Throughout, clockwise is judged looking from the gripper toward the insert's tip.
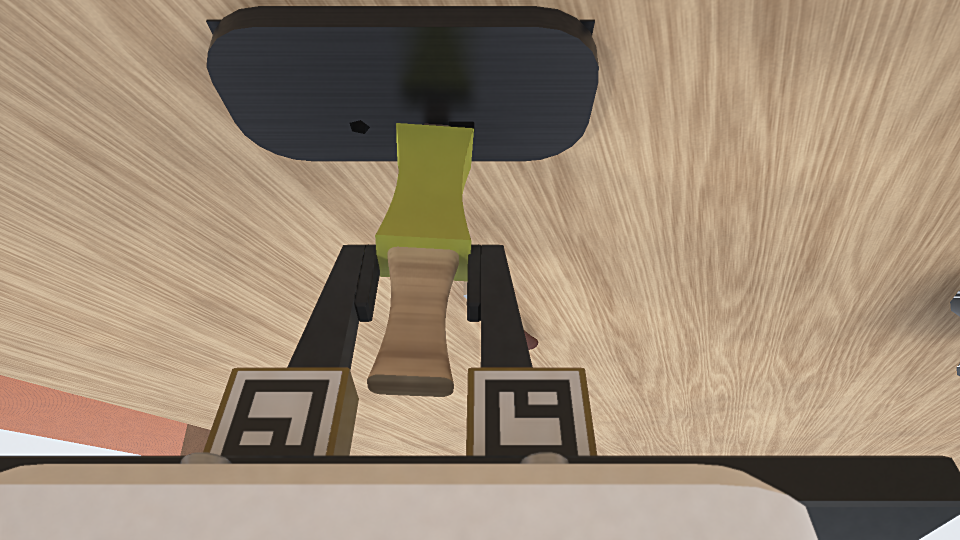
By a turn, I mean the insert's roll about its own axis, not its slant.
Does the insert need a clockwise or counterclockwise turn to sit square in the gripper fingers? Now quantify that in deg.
Counterclockwise, 4.6°
